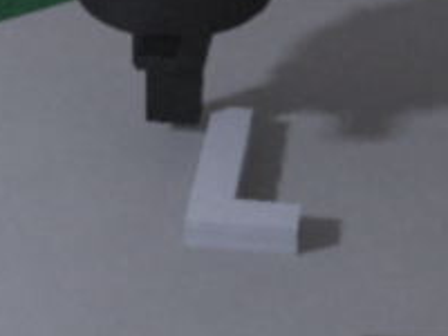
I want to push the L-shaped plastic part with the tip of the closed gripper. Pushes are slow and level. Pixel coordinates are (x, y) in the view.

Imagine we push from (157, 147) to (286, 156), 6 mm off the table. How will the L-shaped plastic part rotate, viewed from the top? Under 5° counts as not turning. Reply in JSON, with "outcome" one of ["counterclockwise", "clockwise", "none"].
{"outcome": "clockwise"}
